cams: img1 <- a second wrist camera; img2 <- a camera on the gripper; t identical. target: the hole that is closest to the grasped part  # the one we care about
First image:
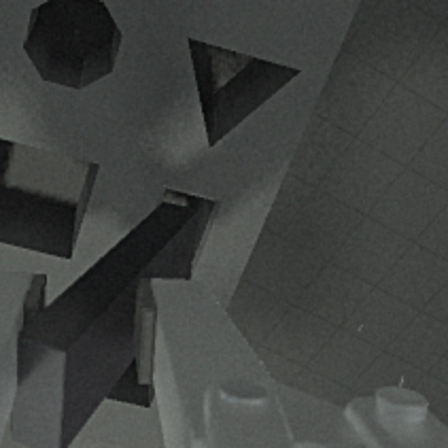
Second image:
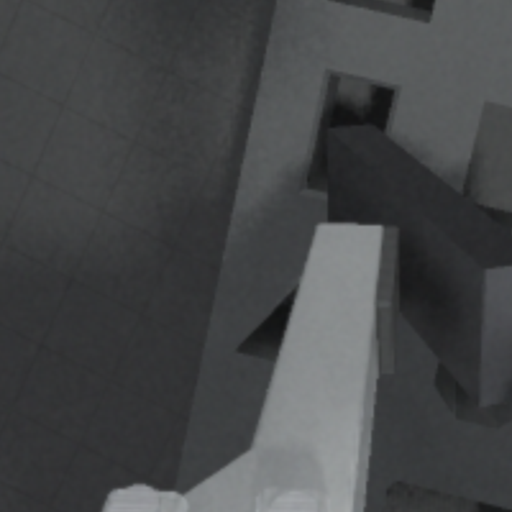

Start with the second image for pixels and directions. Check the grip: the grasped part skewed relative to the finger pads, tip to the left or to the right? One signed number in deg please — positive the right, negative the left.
-24

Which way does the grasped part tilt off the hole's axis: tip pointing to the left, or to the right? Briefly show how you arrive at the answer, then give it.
Tip at [349, 174]
50 mm back along its center line: [473, 296]
If it were straight, that would be at [308, 269]
The difference has a component of 162.1 px to the right
At about 7.98 px/mm, that's 162.1 / 7.98 = 20.3 mm
Its rear end leans asin(20.3 / 50) = 24° that way, so its tip points to the left
=> left

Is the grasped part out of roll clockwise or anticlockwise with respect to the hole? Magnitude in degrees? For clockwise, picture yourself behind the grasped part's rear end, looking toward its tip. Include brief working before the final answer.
Across its tip, its midline runs from [327, 177] to [371, 172]
Matched to the hole, that would run from [328, 172] to [370, 177]
So it's rolled about 13° anticlockwise
=> 13° anticlockwise

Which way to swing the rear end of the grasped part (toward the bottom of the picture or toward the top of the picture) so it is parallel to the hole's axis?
up

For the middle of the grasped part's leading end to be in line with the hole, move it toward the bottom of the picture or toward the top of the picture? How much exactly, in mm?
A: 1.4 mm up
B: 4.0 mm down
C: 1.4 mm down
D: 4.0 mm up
D

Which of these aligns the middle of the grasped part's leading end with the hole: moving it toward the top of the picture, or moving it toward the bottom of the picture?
up

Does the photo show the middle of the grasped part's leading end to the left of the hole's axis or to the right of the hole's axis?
right

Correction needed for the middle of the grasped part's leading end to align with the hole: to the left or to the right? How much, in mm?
1.1 mm left
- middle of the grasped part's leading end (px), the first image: [177, 242]
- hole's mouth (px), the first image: [176, 237]
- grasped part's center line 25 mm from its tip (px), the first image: [133, 291]
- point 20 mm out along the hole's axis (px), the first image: [184, 285]
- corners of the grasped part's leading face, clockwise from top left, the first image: [163, 201], [199, 209], [190, 283], [156, 274]
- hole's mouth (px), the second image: [349, 140]
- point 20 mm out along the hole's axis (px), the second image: [336, 165]
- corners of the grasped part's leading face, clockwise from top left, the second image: [327, 127], [371, 123], [371, 220], [327, 225]
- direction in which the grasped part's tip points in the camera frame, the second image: [-0.32, -0.22, 0.92]
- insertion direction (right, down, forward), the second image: [0.09, -0.14, 0.99]
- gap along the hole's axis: 9.7 mm
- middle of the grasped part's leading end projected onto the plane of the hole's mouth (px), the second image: [355, 162]
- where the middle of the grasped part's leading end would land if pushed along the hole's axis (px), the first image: [173, 221]

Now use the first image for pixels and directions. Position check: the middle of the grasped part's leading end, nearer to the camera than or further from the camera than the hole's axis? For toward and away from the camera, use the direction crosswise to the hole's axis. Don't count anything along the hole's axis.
nearer

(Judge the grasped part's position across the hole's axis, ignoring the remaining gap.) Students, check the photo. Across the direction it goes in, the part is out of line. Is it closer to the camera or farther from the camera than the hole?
Closer
